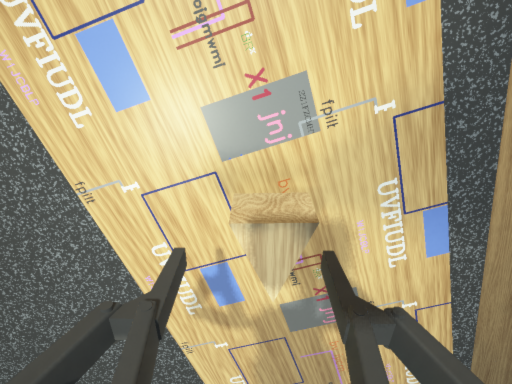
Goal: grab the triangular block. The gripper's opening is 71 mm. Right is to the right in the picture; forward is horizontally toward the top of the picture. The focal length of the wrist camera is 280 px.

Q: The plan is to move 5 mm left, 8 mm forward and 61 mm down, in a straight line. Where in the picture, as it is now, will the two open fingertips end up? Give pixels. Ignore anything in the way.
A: (197, 192) and (298, 194)

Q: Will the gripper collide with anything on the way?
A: Yes

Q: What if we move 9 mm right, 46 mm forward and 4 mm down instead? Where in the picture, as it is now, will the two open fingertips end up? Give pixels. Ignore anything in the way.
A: (195, 173) and (348, 176)

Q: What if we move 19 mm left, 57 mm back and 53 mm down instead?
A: (185, 271) and (276, 272)

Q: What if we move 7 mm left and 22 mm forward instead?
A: (166, 221) and (311, 224)

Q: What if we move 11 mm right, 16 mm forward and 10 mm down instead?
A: (208, 220) and (341, 222)

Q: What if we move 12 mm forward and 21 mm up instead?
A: (172, 267) and (334, 270)
